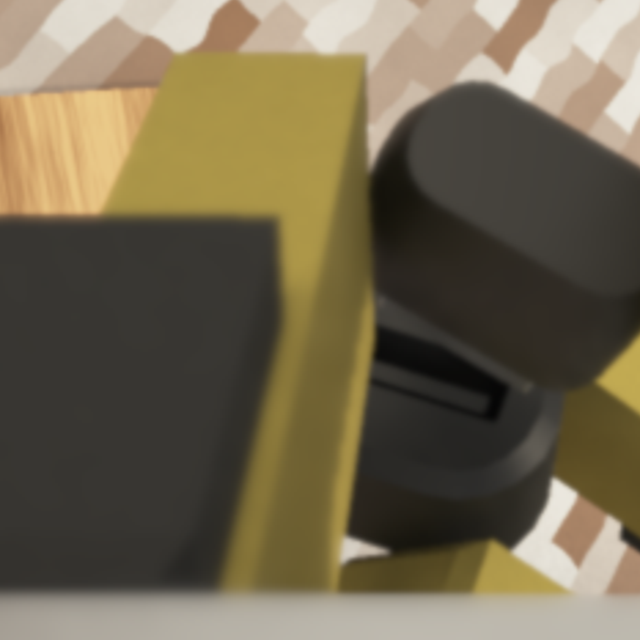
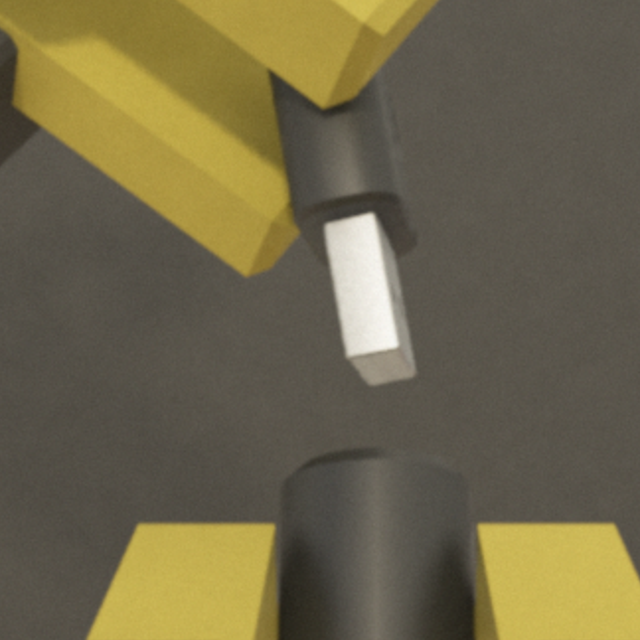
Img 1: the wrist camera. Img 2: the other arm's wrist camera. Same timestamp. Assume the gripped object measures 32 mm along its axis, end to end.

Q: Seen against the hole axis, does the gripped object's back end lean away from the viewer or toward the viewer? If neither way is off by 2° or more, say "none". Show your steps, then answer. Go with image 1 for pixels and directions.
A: If it were straight, the gripped object would be seen about 27° from end-on
It's seen about 15° from end-on
Its back end leans 27 - 15 = 12° toward the viewer, so its tip points away from the viewer
=> Toward

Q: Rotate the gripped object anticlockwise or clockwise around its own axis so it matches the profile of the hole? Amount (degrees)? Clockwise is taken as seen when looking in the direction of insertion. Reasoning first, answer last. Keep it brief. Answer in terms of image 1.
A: Across its tip, its midline runs from (393, 280) to (540, 366)
Matched to the hole, that would run from (387, 292) to (545, 354)
So it's rolled about 9° clockwise
=> 9° anticlockwise

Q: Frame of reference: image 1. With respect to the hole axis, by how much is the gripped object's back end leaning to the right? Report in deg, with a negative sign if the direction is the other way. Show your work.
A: Tip at (466, 323)
30 mm back along its center line: (537, 197)
If it were straight, that would be at (475, 86)
The difference has a component of 63.1 px to the right
At about 17.71 px/mm, that's 63.1 / 17.71 = 3.6 mm
Its back end leans asin(3.6 / 30) = 7° that way, so its tip points to the left
=> +7

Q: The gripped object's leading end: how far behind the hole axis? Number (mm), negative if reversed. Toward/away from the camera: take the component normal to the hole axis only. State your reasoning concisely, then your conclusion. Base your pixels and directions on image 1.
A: Image 1: tip at (466, 323), hole at (429, 371)
Image 2: tip at (383, 368), hole at (382, 483)
Let g be the gap along the axis, d the offset away from image 1's camera, and s the offset to the right in image 1
s ≈ 2.6 mm
In image 1 it looks 3.3 mm out along the axis: 0.42 g + 0.91 d - 0.02 s = 3.3
In image 2 it looks 10.0 mm out along the axis: 0.95 g - 0.1 d + 0.3 s = 10.0
Solving: g = 9.6 mm, d = -0.8 mm
=> -0.8

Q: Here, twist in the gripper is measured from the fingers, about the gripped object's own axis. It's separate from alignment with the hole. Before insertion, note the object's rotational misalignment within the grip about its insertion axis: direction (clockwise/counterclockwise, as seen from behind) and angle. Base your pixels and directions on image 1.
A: Clockwise, 29°

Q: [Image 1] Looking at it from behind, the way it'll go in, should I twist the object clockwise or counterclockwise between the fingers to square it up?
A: counterclockwise
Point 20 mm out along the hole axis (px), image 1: (429, 240)
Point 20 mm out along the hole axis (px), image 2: (382, 276)
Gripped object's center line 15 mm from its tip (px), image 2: (353, 205)
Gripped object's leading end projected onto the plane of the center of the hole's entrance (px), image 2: (383, 473)
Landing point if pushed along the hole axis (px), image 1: (464, 381)
